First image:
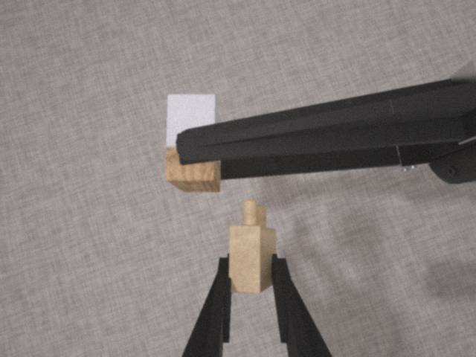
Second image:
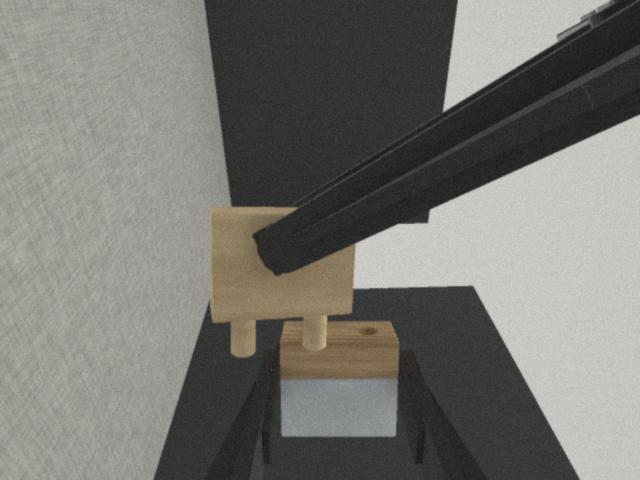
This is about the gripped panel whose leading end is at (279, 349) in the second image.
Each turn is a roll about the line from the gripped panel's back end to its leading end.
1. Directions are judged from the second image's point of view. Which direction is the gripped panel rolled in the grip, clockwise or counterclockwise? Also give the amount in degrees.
counterclockwise, 17 degrees
